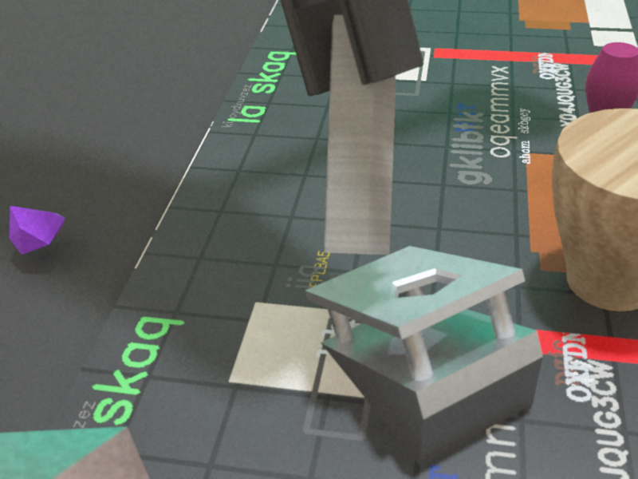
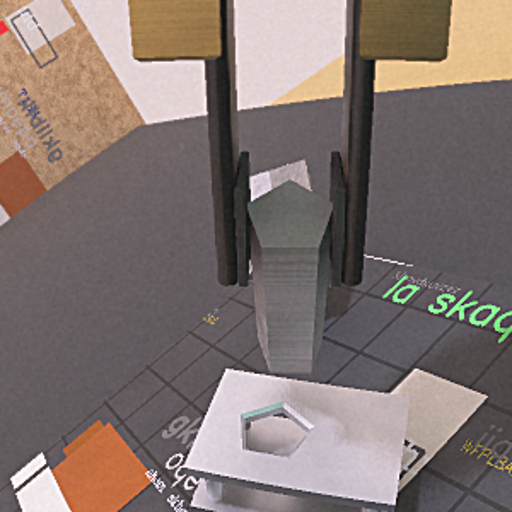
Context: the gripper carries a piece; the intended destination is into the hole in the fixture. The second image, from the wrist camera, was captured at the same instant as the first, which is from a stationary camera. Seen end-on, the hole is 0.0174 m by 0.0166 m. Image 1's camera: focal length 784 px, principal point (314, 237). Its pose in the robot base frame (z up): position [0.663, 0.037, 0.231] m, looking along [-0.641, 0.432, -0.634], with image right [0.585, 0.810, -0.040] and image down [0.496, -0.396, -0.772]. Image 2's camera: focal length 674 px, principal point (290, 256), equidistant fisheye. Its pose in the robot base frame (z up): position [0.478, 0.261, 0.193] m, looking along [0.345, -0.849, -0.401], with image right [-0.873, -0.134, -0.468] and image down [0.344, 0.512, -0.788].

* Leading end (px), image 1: (353, 253)
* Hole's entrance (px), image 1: (422, 283)
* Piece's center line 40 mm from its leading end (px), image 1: (359, 90)
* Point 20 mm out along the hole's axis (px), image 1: (403, 210)
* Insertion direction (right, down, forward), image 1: [0.27, 0.93, 0.23]
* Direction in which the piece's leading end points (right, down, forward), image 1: [-0.04, 1.00, 0.00]
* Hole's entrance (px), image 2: (274, 429)
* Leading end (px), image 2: (290, 347)
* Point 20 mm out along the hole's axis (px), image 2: (272, 373)
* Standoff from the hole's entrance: 14.5 mm
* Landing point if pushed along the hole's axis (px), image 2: (290, 387)
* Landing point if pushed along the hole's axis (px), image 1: (368, 306)

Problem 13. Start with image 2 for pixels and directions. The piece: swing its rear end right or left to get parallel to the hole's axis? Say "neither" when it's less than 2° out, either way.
neither

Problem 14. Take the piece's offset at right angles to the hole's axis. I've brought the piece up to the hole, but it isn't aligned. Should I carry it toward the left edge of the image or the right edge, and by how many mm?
The left edge, 4.5 mm

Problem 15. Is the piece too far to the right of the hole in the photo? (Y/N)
Y

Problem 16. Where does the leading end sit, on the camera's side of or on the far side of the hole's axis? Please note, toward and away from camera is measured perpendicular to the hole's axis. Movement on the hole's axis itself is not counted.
Far side

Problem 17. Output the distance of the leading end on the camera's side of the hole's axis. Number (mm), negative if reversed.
-15.4

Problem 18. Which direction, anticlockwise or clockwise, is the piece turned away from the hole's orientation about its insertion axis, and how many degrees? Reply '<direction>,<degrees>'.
anticlockwise,13

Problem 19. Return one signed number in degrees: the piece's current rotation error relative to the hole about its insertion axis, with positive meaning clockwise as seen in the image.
-13

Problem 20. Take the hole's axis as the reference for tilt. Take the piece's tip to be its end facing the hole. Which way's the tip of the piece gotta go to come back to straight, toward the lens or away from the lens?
Toward

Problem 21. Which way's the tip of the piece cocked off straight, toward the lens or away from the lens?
Away
